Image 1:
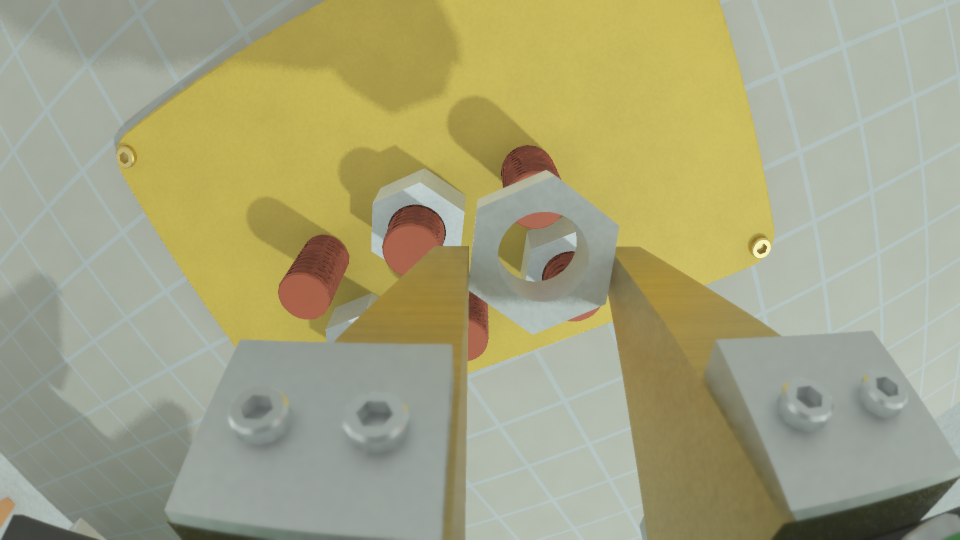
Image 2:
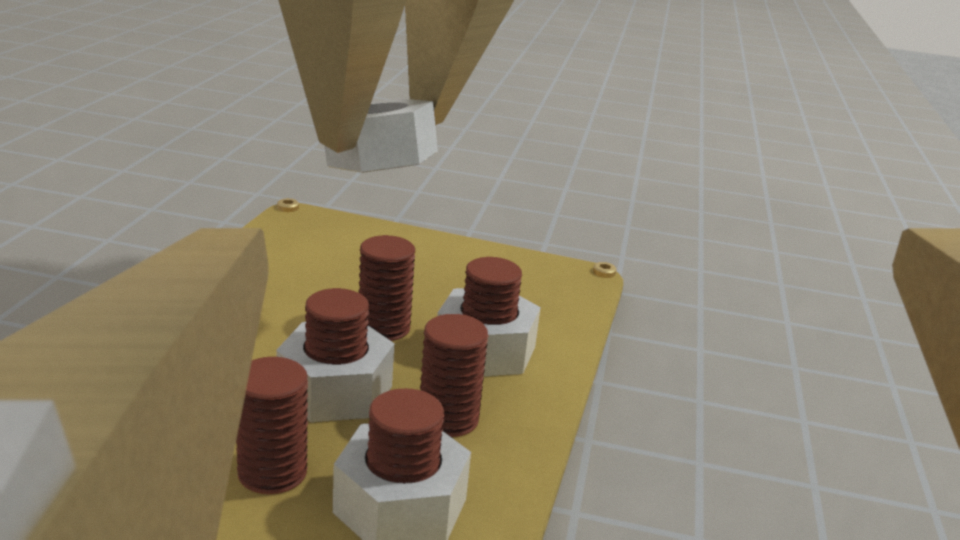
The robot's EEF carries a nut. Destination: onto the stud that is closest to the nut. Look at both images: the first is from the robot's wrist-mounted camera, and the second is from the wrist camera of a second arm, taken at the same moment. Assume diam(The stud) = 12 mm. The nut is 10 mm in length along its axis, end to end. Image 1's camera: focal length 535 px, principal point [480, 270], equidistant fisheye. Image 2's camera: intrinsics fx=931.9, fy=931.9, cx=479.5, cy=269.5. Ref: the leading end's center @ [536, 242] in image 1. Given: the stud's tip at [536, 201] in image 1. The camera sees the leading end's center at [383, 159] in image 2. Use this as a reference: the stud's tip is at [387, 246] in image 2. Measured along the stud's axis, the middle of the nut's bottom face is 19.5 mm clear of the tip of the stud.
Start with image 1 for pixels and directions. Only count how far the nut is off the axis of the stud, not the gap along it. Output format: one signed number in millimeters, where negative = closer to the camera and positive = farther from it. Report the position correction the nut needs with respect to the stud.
1.1
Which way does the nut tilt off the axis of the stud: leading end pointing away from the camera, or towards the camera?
Away
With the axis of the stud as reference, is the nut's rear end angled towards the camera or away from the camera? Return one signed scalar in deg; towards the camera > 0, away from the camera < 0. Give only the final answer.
13
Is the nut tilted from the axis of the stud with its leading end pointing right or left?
Left
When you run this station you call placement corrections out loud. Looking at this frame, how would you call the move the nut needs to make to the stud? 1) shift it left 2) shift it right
2
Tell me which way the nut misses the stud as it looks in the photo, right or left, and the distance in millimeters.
Left, 1.7 millimeters
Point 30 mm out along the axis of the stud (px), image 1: [557, 278]
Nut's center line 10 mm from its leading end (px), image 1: [543, 257]
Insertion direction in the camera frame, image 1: [0.00, -0.46, 0.89]
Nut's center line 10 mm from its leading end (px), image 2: [377, 109]
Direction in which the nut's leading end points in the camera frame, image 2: [0.09, 0.94, 0.33]
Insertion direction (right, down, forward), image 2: [-0.09, 0.89, 0.45]
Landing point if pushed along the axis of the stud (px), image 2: [379, 248]
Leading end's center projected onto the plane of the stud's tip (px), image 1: [526, 198]
